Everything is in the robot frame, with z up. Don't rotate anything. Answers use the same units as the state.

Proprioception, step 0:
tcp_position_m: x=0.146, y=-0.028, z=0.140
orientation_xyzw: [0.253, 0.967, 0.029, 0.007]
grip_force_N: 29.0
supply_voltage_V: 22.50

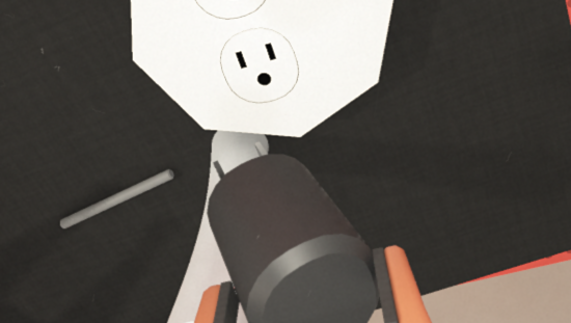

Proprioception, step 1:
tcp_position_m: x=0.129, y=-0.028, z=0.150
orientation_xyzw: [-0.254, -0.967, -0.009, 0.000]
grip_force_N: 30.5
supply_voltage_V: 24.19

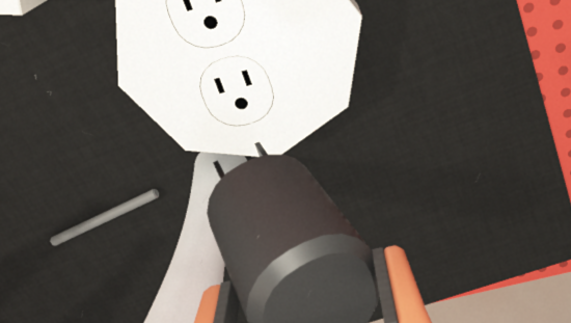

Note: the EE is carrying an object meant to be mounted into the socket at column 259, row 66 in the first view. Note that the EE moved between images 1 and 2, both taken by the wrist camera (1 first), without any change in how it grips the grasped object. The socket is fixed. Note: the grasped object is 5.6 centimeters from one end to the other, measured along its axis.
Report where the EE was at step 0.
x=0.146, y=-0.028, z=0.140

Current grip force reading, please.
30.5 N

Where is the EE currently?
x=0.129, y=-0.028, z=0.150
